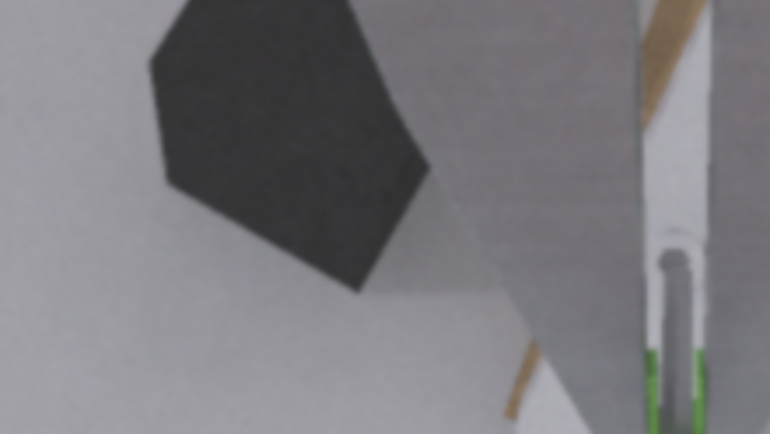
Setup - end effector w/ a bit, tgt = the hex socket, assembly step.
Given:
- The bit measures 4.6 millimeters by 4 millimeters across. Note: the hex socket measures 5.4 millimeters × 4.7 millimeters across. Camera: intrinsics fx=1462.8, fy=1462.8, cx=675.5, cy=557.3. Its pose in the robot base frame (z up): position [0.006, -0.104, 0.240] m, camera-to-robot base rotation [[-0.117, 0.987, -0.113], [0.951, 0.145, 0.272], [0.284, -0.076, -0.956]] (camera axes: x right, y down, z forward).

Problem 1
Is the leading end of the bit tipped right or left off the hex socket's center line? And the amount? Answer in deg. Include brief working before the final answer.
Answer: Leading end at [678, 277]
30 mm back along its center line: [677, 361]
If it were straight, that would be at [678, 373]
The difference has a component of 1.6 px left
At about 7.94 px/mm, that's 1.6 / 7.94 = 0.2 mm
Its tail end leans asin(0.2 / 30) = 0° that way
Answer: 0 degrees
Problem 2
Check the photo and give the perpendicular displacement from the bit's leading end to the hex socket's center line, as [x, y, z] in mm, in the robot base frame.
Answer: [1.0, -0.2, -0.9]
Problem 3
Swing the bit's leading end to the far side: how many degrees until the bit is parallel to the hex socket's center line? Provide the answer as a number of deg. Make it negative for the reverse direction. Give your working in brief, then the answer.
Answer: If it were straight, the bit would be seen about 23° from end-on
It's seen about 20° from end-on
Its tail end leans 23 - 20 = 3° to the near side, so its leading end points to the far side
Answer: -3
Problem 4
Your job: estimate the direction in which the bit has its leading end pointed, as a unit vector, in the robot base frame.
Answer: [-0.61, 0.16, -0.78]
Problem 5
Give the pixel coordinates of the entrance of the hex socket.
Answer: [674, 263]
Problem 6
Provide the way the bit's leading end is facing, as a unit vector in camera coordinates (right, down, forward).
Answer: [0.01, -0.52, 0.86]
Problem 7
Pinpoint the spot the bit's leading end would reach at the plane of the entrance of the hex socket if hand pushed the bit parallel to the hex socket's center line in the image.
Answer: [678, 255]
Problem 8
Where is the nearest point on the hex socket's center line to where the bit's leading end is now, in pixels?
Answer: [674, 285]
